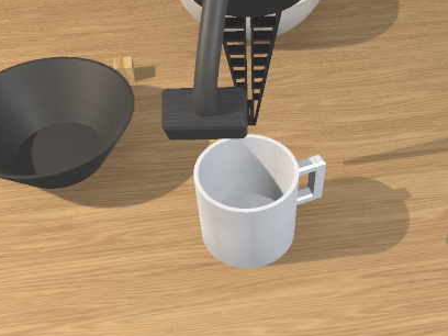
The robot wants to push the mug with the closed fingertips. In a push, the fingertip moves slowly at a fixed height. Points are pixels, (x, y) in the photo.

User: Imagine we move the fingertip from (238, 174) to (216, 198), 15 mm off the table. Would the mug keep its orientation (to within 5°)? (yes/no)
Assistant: no
